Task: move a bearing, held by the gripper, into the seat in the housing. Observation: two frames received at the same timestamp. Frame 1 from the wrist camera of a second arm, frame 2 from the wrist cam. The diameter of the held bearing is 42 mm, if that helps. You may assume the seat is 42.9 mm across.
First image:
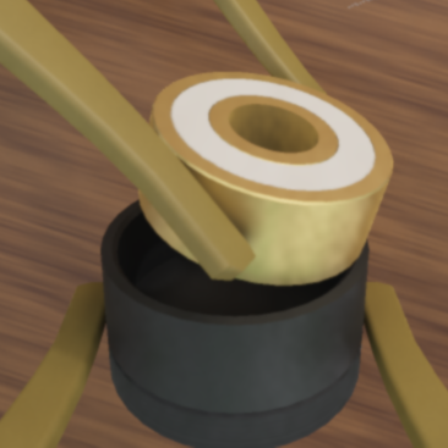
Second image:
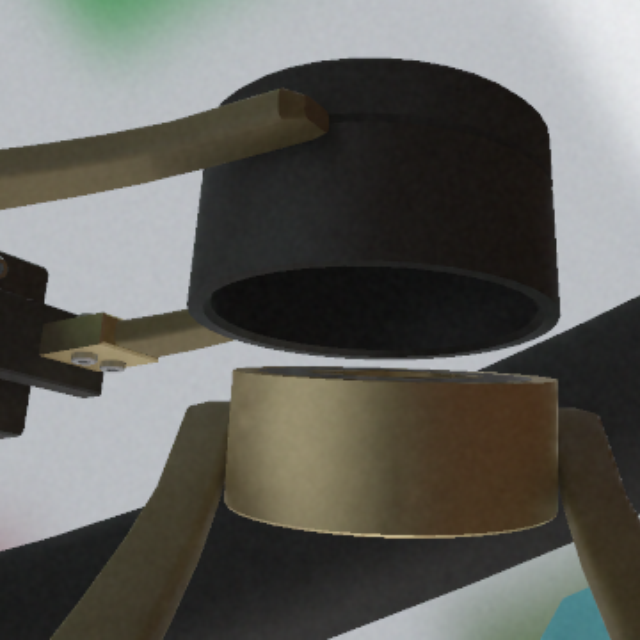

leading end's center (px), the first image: (253, 200)
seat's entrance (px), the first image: (234, 236)
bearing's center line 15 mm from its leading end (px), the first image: (272, 131)
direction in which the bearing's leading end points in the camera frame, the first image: [-0.21, 0.87, 0.45]
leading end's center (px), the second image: (395, 373)
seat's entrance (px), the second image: (374, 319)
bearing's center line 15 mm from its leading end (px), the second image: (391, 495)
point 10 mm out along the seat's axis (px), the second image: (371, 396)
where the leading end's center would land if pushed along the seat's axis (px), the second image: (395, 323)
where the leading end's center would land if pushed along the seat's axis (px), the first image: (253, 232)

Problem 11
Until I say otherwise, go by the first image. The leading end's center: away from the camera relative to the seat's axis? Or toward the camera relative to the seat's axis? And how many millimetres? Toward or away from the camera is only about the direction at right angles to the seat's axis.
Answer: away, 1.5 mm

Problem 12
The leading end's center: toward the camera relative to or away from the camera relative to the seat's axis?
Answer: away

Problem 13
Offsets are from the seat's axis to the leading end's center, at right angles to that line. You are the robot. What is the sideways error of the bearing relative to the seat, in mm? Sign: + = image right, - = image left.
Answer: +3.3 mm

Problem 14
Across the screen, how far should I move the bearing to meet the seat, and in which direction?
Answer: 3.3 mm to the left

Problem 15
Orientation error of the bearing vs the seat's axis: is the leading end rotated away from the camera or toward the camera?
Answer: away

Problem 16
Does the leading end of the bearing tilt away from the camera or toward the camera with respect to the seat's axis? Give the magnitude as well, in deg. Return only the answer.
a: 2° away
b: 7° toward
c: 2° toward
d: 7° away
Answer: d

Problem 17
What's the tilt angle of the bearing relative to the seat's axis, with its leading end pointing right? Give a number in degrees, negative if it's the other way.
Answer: -12

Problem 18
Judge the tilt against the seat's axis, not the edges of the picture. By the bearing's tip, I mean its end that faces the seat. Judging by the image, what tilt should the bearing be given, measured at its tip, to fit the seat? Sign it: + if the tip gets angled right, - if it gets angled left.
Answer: 12°

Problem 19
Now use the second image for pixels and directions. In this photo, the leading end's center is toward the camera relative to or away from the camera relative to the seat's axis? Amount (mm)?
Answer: away, 2.2 mm

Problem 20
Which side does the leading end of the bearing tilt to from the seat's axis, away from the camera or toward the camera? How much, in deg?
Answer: toward, 14°
